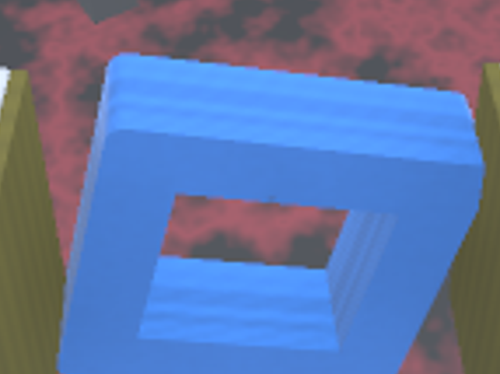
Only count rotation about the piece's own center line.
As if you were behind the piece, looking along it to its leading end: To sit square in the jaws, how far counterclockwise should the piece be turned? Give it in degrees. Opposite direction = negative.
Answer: 14
